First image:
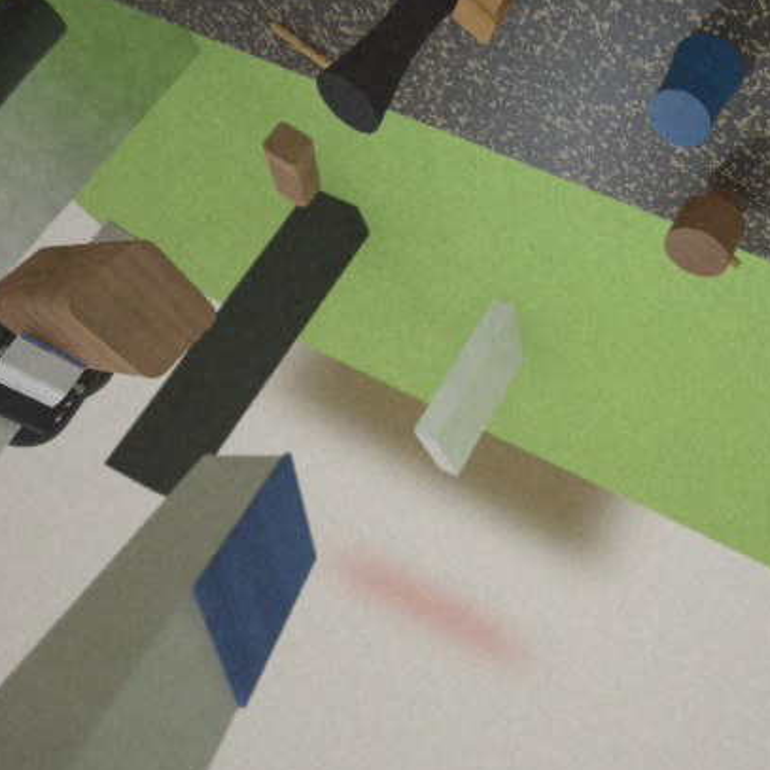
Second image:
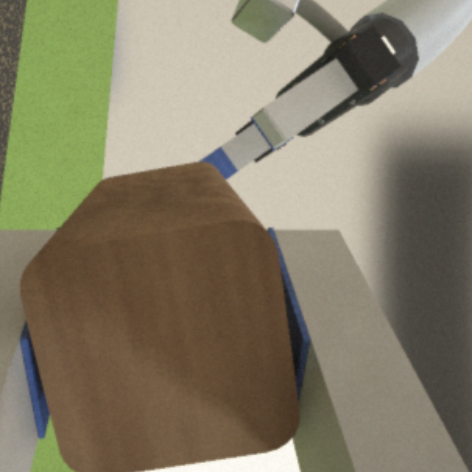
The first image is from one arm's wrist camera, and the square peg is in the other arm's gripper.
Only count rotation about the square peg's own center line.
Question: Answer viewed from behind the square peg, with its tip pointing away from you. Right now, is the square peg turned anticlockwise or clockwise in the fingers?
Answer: Anticlockwise

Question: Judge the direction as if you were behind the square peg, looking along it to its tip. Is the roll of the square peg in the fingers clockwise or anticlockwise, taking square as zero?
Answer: Anticlockwise

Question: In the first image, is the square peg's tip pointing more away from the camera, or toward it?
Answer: Toward

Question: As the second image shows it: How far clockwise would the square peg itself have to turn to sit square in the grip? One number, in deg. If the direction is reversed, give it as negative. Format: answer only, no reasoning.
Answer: 10

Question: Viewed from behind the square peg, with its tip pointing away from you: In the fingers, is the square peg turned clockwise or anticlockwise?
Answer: Anticlockwise
